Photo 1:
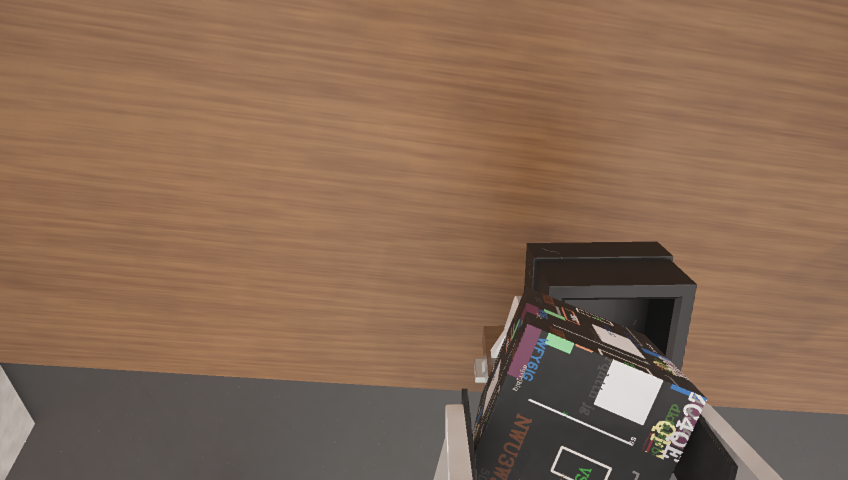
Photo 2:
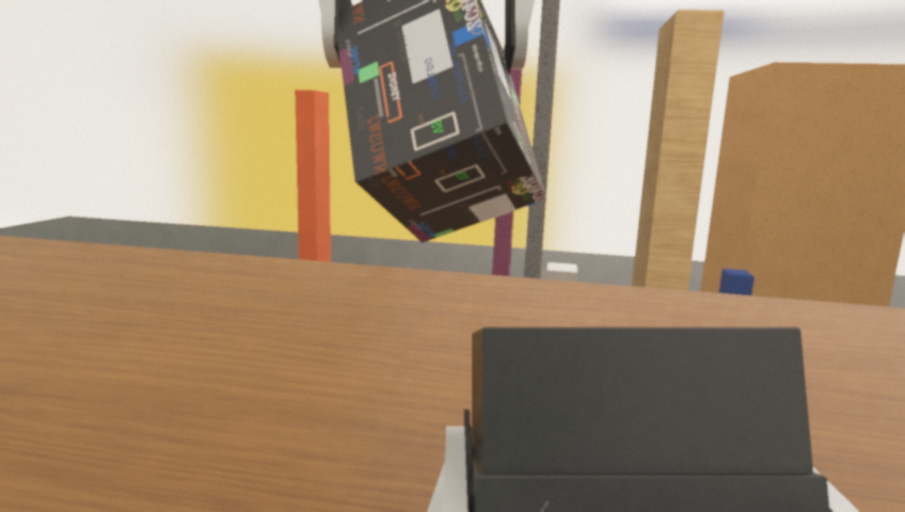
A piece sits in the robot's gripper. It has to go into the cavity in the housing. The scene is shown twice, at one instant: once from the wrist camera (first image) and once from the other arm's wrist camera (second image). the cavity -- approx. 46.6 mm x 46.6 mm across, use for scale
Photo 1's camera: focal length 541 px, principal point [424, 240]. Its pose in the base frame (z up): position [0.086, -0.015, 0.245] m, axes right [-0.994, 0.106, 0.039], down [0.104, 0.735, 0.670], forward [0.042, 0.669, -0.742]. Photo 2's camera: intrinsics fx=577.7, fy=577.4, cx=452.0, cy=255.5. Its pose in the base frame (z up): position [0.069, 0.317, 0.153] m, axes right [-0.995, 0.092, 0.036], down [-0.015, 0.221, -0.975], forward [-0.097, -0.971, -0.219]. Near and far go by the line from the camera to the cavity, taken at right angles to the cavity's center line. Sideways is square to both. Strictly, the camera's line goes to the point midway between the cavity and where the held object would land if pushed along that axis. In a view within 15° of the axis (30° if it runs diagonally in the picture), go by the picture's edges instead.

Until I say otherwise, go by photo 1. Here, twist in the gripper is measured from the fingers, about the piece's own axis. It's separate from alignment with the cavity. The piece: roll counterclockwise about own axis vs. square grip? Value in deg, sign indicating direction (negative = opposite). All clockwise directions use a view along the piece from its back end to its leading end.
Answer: -22
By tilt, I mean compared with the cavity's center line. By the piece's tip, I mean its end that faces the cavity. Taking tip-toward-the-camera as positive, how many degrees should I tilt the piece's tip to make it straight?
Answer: 20 degrees
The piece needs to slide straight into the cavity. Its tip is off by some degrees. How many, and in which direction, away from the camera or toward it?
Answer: 20 degrees, away from the camera.
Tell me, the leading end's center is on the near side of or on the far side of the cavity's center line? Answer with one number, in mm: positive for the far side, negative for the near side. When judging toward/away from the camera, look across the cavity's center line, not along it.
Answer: -33
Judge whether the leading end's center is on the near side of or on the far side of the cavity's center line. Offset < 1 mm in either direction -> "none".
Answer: Near side
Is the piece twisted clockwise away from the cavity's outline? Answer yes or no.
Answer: Yes
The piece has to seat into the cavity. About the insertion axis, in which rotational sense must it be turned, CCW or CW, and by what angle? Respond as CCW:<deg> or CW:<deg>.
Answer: CCW:20
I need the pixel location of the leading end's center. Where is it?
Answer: [560, 365]
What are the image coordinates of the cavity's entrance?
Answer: [615, 349]
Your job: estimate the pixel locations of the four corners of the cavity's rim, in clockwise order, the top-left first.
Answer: [566, 302], [677, 301], [661, 393], [557, 394]
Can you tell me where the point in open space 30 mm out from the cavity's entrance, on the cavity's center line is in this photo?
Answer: [641, 392]
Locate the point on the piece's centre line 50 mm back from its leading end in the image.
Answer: [573, 419]
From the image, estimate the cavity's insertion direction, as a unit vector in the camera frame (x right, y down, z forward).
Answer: [0.00, -0.36, 0.93]
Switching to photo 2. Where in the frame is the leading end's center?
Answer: [458, 191]
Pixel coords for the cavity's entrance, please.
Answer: [600, 330]
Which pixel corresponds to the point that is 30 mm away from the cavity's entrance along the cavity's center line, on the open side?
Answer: [596, 210]
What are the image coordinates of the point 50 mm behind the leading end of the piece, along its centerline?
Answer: [431, 64]
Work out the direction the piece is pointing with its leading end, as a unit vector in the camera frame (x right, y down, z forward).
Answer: [0.17, 0.88, -0.44]
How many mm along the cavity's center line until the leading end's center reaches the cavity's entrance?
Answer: 40 mm
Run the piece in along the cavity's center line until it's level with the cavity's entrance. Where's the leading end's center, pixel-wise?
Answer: [458, 331]
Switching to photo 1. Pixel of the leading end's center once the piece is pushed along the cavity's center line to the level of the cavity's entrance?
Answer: [538, 311]
